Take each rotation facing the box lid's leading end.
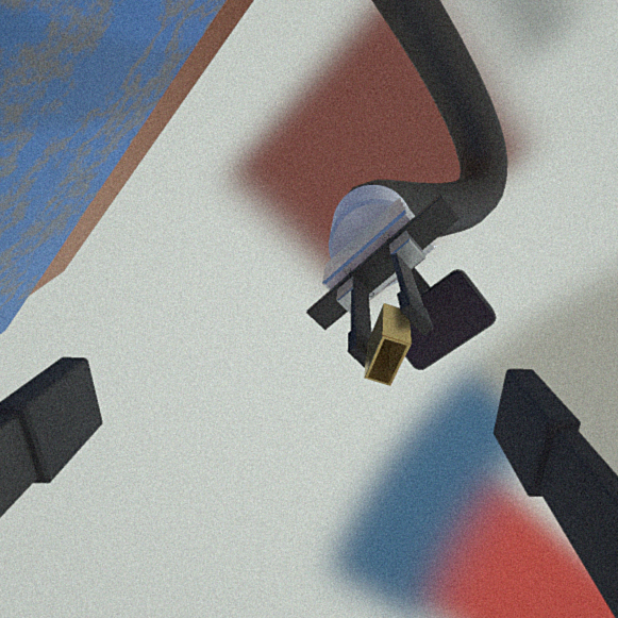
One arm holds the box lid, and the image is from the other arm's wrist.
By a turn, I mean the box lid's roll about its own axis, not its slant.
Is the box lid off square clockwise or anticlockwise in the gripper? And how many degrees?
anticlockwise, 30 deg

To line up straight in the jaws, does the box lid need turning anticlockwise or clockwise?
clockwise
